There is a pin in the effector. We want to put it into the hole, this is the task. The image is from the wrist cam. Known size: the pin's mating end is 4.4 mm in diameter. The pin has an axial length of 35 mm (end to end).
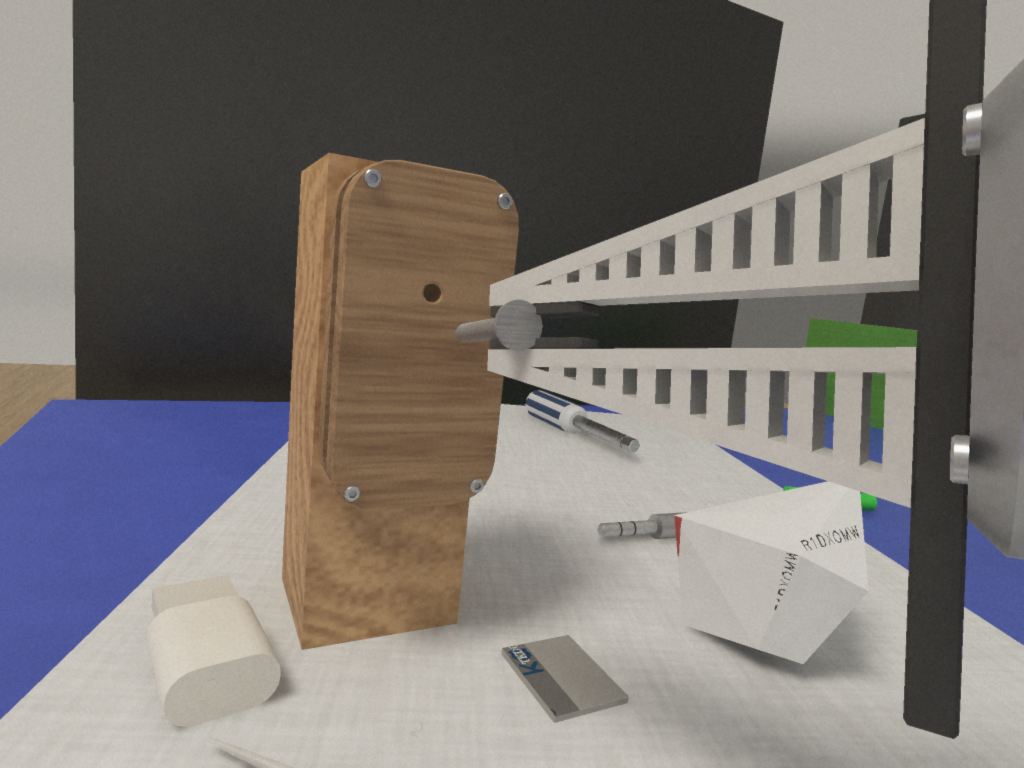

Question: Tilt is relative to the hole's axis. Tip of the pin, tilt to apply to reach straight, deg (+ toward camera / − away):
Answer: 4°
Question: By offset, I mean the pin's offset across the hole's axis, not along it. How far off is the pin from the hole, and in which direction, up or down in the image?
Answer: 8.5 mm down
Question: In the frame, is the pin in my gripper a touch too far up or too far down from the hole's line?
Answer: down
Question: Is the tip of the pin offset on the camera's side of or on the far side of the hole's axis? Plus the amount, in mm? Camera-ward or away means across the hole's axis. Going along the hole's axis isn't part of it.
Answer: far side, 2.6 mm
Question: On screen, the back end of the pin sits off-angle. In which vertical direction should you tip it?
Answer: Down
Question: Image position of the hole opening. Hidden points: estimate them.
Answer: (432, 293)
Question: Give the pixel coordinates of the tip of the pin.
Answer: (455, 334)
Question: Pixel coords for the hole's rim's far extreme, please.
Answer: (441, 295)
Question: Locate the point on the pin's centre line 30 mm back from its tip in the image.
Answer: (507, 326)
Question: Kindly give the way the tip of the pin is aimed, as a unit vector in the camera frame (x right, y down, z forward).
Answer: [-0.43, -0.02, 0.90]
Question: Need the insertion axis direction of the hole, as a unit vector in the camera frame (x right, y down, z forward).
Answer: [-0.45, -0.19, 0.87]
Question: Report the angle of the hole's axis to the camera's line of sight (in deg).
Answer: 20°
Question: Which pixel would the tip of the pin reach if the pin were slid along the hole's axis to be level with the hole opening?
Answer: (434, 327)
